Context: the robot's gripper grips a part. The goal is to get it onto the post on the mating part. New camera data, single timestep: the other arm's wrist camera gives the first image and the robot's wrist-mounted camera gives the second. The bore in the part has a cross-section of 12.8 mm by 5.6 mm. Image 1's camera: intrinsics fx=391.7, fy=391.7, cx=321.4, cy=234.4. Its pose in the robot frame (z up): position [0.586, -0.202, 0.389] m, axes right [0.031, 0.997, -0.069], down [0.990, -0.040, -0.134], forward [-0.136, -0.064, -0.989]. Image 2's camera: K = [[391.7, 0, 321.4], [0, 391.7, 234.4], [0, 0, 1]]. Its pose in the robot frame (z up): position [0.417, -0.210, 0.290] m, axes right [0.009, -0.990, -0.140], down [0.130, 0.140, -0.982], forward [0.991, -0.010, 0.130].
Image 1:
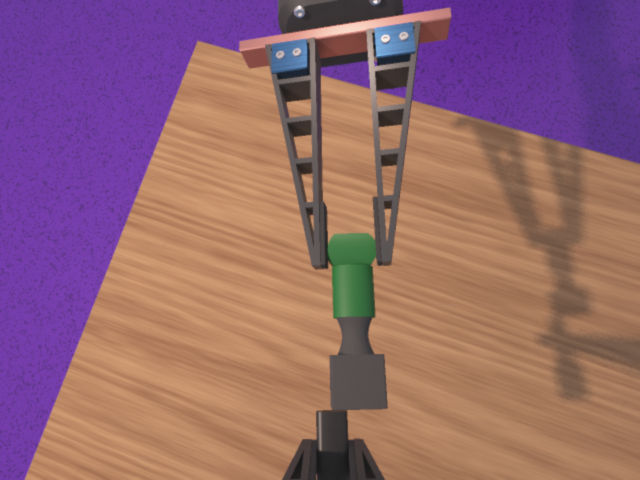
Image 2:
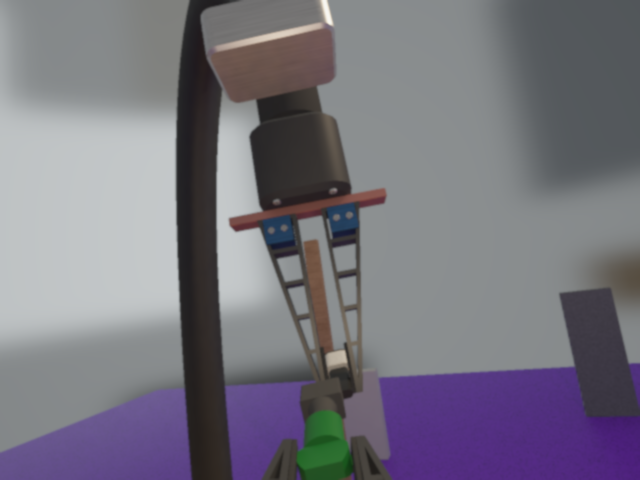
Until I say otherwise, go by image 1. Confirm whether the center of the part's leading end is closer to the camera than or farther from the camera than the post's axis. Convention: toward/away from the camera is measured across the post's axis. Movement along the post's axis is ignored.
closer
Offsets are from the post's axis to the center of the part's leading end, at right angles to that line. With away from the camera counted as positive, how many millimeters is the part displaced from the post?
-3.6 mm
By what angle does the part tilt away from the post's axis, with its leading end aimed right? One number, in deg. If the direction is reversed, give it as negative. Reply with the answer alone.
0
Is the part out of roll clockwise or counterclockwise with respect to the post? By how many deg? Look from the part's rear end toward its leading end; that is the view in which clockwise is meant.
0 deg
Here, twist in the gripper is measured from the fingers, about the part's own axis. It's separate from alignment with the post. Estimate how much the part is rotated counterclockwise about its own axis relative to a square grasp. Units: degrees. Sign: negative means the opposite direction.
11
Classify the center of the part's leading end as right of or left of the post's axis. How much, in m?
right, 0.0099 m
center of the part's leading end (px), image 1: [358, 407]
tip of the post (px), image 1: [331, 410]
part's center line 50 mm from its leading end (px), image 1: [352, 273]
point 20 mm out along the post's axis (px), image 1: [330, 355]
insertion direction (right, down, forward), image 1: [0.02, 0.96, -0.29]
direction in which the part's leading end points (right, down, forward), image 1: [0.02, 0.96, -0.29]
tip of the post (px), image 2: [342, 395]
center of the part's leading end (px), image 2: [322, 392]
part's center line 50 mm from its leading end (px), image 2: [324, 447]
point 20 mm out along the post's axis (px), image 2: [344, 413]
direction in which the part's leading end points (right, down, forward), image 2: [-0.01, -0.02, 1.00]
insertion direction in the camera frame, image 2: [-0.01, -0.02, 1.00]
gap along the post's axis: 0.0015 m
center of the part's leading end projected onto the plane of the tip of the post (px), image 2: [322, 391]
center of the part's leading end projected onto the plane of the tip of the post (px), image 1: [358, 411]
